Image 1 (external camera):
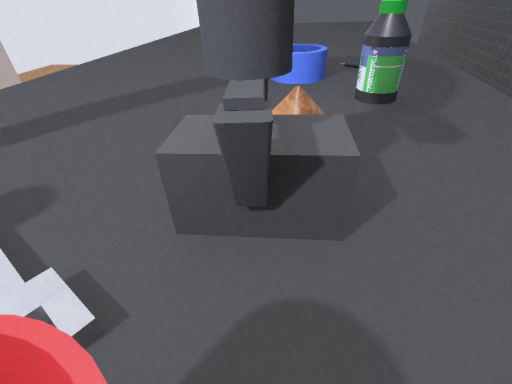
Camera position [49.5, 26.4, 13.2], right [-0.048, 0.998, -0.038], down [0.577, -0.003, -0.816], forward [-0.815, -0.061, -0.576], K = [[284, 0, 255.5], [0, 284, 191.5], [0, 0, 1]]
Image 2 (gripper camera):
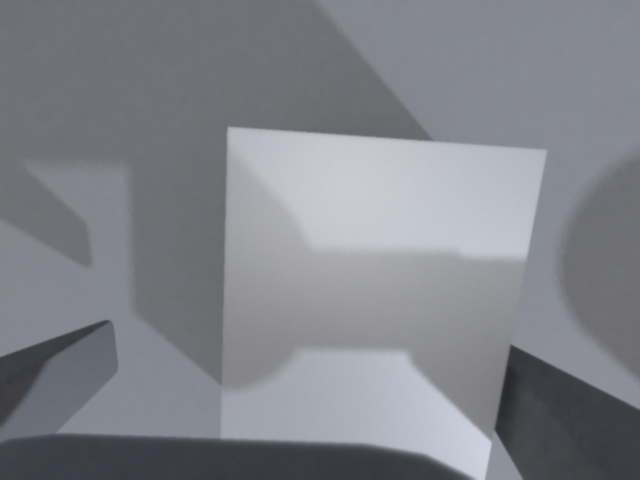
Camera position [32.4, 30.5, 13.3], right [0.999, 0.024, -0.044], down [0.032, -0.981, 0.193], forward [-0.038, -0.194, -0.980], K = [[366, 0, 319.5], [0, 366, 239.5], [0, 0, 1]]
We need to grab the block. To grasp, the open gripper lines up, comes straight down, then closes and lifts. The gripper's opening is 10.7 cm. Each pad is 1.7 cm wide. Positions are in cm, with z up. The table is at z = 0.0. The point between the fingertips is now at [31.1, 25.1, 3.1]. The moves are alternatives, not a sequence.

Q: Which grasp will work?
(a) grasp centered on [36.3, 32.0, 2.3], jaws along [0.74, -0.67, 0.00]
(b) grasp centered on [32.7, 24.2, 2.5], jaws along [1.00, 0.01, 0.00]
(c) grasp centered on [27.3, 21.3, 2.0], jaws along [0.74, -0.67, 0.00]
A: (b)

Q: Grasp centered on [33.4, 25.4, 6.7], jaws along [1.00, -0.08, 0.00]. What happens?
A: The fingers miss it, and close on air.

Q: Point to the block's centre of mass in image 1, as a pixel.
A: [260, 173]

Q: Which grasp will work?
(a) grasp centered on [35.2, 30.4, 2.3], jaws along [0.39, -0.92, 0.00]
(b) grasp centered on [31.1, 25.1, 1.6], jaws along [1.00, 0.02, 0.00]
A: (b)

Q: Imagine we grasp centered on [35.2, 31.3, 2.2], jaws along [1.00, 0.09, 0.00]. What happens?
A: It slips out as the fingers close.

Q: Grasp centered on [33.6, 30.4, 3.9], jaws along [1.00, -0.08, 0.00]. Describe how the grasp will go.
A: It's held firmly, and lifts cleanly.

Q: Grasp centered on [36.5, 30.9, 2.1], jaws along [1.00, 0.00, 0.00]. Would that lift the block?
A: No.

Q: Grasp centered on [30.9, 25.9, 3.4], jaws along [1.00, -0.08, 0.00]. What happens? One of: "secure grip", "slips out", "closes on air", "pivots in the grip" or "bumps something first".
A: secure grip

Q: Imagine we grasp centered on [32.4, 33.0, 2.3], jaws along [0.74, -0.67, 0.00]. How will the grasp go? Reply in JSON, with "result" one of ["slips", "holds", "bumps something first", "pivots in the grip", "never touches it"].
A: {"result": "bumps something first"}

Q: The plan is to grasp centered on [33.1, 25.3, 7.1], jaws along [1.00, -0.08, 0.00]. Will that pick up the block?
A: No.
